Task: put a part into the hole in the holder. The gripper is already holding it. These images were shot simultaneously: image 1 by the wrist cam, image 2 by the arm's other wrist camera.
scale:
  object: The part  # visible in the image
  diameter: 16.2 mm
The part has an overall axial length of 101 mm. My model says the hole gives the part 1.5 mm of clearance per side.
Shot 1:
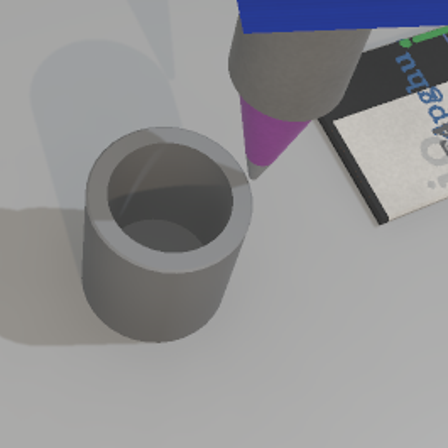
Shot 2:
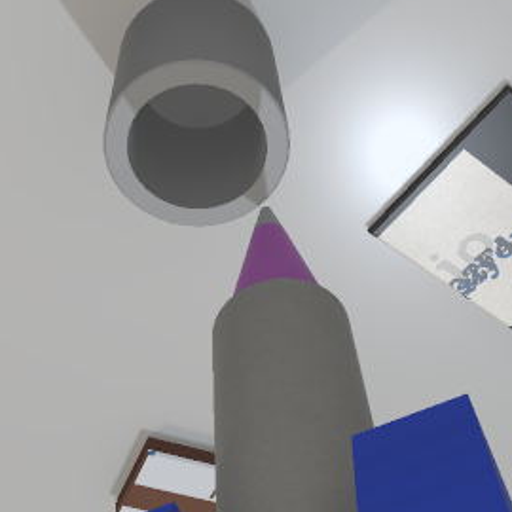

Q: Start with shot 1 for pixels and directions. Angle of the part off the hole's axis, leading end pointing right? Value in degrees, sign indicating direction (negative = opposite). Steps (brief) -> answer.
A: Leading end at (253, 175)
30 mm back along its center line: (291, 62)
If it were straight, that would be at (292, 62)
The difference has a component of 1.2 px left
At about 7.65 px/mm, that's 1.2 / 7.65 = 0.2 mm
Its rear end leans asin(0.2 / 30) = 0° that way
Final answer: 0

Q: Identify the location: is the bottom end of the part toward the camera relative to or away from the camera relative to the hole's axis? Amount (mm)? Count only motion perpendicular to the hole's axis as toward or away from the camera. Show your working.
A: Shot 1: leading end at (253, 175), hole at (171, 196)
Shot 2: leading end at (265, 211), hole at (197, 149)
Let g be the gap along the axis, d the offset away from shot 1's camera, and s the offset to the right in shot 1
s ≈ 11.4 mm
In shot 1 it looks 6.0 mm out along the axis: 0.49 g + 0.87 d - 0.06 s = 6.0
In shot 2 it looks 8.7 mm out along the axis: 0.45 g - 0.23 d + 0.86 s = 8.7
Solving: g = 1.1 mm, d = 7.0 mm
Final answer: 7.0 mm away
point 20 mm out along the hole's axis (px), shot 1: (185, 126)
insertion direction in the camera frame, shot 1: [-0.25, 0.40, 0.88]
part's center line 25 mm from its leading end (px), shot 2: (279, 317)
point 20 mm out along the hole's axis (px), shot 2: (197, 226)
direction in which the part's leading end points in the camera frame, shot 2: [-0.10, -0.54, 0.83]
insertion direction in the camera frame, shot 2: [-0.10, -0.55, 0.83]
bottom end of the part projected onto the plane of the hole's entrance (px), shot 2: (265, 207)
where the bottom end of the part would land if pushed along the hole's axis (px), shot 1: (252, 179)

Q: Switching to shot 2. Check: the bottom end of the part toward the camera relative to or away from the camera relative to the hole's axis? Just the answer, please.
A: away

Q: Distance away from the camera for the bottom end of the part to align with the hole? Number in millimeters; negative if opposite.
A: -10.0
